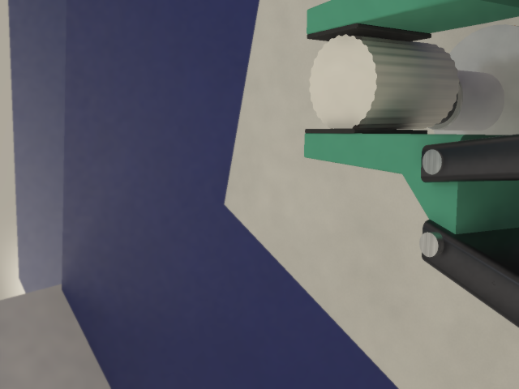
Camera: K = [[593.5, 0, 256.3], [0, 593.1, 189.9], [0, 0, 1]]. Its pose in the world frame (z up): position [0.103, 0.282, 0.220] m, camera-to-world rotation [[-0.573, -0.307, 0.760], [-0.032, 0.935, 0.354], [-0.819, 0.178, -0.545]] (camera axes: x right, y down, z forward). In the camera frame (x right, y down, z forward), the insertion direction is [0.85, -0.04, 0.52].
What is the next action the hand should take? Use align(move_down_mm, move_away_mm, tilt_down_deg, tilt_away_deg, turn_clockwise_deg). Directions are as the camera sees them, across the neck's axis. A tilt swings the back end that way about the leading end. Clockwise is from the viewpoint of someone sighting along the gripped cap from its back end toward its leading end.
align(3.1, 1.1, -1, 5, 0)
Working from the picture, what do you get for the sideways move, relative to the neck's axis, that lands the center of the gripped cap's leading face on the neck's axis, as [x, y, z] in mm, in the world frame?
[0.7, 3.2, 0.3]
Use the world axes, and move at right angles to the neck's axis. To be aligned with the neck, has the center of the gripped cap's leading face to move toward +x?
Yes
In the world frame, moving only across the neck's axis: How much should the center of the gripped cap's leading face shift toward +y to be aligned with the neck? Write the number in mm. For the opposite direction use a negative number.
3.2
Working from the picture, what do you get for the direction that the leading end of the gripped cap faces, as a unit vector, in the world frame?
[0.02, 0.11, -0.99]
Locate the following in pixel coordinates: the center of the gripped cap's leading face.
(422, 86)
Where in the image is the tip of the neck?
(437, 99)
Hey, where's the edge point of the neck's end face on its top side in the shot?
(441, 68)
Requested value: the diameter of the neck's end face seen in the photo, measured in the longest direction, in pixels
62
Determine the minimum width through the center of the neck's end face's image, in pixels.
47
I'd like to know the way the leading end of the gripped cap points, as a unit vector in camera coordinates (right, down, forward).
[0.80, -0.08, 0.59]
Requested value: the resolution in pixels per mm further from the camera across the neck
2.9
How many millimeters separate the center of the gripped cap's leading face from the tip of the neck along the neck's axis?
7.3 mm
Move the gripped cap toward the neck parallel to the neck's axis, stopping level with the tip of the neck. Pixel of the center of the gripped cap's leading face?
(442, 87)
